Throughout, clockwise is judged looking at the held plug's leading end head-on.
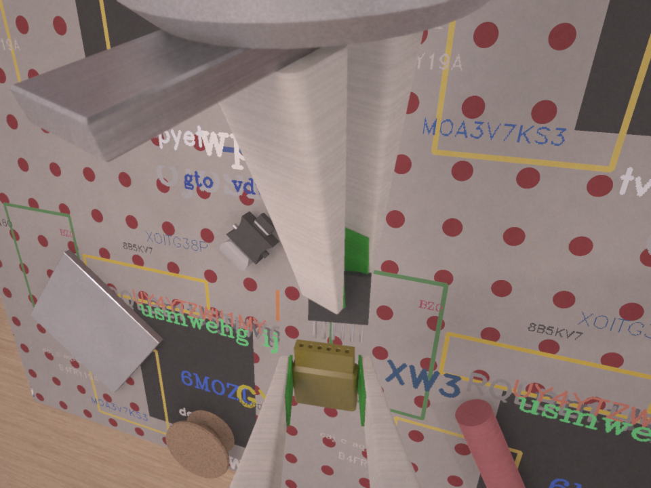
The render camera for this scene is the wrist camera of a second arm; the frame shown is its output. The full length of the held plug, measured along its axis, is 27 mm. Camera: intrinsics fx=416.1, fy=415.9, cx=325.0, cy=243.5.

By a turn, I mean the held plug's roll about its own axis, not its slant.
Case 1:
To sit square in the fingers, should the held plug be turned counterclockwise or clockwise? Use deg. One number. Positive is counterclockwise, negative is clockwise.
33
